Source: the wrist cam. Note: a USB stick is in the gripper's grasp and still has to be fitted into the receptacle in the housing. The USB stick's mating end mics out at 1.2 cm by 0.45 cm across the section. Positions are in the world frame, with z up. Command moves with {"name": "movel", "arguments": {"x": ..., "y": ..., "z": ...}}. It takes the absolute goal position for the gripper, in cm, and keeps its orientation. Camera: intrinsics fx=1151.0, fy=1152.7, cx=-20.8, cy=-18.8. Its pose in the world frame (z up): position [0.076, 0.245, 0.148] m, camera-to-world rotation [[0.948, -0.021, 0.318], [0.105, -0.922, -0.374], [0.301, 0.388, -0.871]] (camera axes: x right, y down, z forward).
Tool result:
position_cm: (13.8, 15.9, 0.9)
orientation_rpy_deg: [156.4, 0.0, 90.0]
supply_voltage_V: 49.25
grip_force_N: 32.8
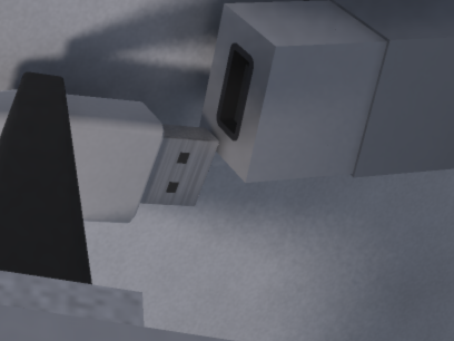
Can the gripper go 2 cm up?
{"name": "movel", "arguments": {"x": 13.8, "y": 15.9, "z": 2.9}}
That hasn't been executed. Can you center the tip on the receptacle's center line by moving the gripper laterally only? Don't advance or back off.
{"name": "movel", "arguments": {"x": 13.8, "y": 17.4, "z": 1.2}}
